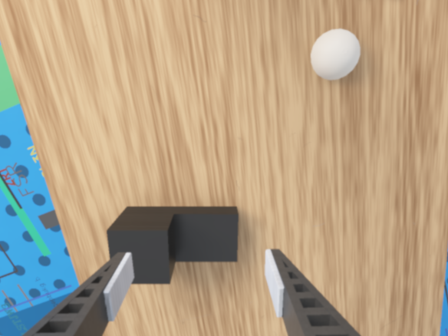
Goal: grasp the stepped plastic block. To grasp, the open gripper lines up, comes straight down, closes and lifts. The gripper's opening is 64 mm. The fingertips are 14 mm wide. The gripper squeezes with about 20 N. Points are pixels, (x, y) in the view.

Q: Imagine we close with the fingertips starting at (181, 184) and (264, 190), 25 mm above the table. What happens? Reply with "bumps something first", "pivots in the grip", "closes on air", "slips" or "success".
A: closes on air
